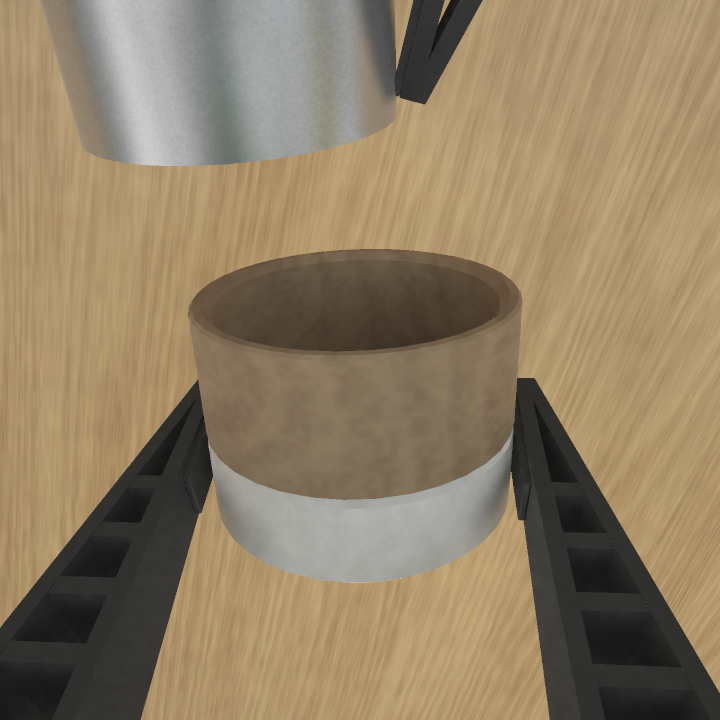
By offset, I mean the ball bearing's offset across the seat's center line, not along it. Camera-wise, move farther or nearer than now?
Nearer

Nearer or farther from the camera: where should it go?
nearer

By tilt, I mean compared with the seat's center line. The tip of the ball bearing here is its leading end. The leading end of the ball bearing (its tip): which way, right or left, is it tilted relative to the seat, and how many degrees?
Right, 2.0°

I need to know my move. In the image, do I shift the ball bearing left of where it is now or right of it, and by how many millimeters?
Right of it, 11.7 mm

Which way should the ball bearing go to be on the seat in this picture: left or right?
right

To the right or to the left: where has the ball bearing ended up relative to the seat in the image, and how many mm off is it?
To the left, 11.7 mm

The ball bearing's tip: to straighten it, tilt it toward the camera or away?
Toward, by 8.3°.
